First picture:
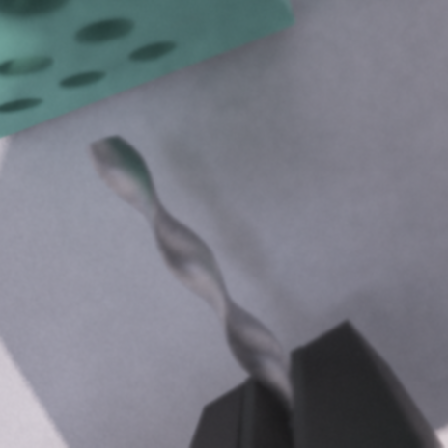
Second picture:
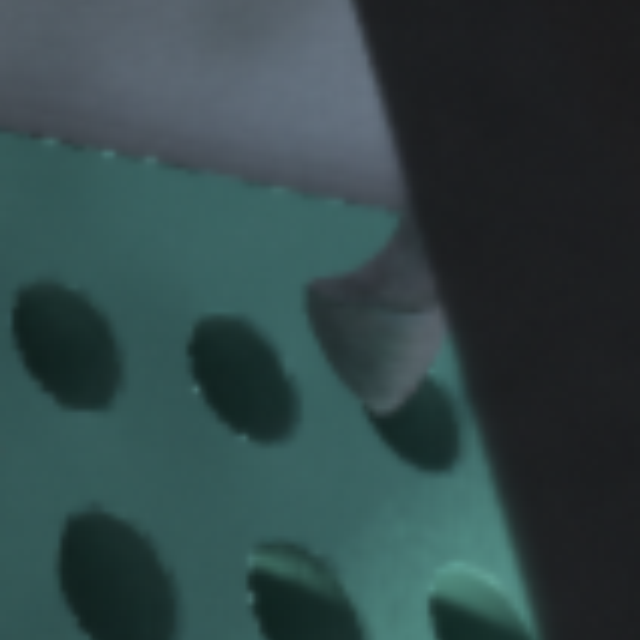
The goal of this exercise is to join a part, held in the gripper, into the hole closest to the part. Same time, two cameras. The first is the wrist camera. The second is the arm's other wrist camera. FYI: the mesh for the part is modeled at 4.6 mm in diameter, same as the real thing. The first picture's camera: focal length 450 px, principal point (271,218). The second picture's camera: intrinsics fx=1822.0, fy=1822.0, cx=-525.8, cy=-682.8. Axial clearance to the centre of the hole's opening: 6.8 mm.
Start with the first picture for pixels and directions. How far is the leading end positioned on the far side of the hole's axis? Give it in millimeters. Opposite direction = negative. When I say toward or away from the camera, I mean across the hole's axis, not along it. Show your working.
The first picture: leading end at (103,142), hole at (84,80)
The second picture: leading end at (348,349), hole at (244,375)
Let g be the gap along the axis, d the offset away from the first picture's camera, and s the offset to the right in the first picture
s ≈ -0.2 mm
In the first picture it looks 6.1 mm out along the axis: 0.96 g + 0.28 d = 6.1
In the second picture it looks 1.0 mm across the axis (down is positive): -0.52 d - 0.85 s = 1.0
Solving: g = 6.8 mm, d = -1.6 mm
=> -1.6
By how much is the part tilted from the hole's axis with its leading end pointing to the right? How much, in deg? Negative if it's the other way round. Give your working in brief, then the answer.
Leading end at (103,142)
30 mm back along its center line: (277,378)
If it were straight, that would be at (194,410)
The difference has a component of 84.8 px to the right
At about 9.67 px/mm, that's 84.8 / 9.67 = 8.8 mm
Its back end leans asin(8.8 / 30) = 17° that way, so its leading end points to the left
=> -17
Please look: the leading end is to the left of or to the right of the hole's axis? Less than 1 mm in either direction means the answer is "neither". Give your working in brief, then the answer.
Leading end at (103,142), hole at (84,80)
Gap along the axis ≈ 6.8 mm
Pushed straight in, it lands at (81,76)
Its miss has a component of 1.6 px to the left
Scale that way ≈ 10.32 px/mm
Offset = 1.6 / 10.32 = 0.2 mm
=> neither
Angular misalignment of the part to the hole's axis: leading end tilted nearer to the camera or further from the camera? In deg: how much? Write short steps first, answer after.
If it were straight, the part would be seen about 81° from end-on
It's seen about 72° from end-on
Its back end leans 81 - 72 = 9° nearer to the camera, so its leading end points further from the camera
=> further, 9°
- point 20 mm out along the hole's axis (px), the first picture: (145,262)
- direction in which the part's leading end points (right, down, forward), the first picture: [-0.59, -0.81, -0.02]
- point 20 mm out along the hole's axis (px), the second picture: (593,170)
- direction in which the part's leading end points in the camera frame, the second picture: [-0.01, 0.77, 0.64]
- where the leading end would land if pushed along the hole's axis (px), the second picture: (240,411)
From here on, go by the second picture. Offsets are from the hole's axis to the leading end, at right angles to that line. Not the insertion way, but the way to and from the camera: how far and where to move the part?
1.2 mm farther from the camera
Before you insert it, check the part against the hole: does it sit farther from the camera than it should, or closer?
Closer
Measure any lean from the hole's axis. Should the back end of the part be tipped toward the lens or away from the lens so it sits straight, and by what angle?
Away from the lens, 17°
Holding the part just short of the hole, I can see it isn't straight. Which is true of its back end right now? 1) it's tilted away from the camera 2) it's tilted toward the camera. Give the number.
2
